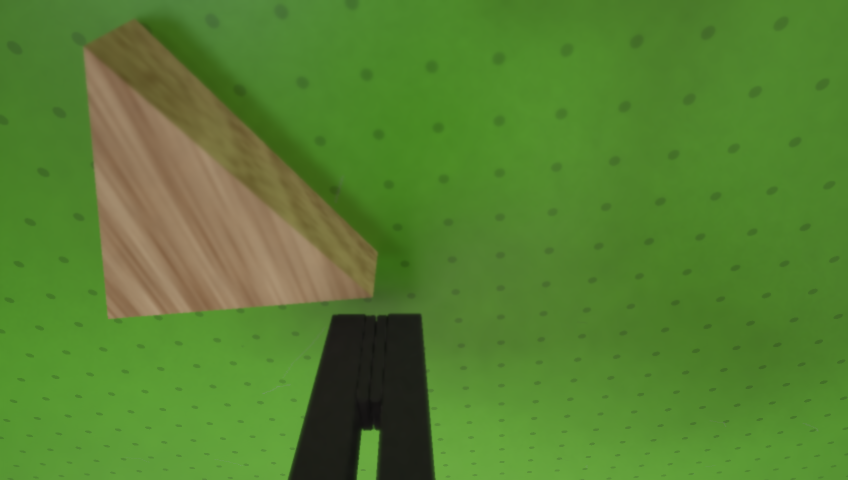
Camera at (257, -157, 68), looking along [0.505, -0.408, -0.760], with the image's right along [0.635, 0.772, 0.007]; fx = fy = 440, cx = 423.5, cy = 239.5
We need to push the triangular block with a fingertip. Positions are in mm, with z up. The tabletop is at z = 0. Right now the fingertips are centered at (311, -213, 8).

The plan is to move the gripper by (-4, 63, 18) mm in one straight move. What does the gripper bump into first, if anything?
Nothing

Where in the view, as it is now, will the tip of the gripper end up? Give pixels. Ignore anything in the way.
(720, 226)

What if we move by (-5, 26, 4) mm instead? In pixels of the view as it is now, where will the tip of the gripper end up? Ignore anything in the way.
(464, 275)
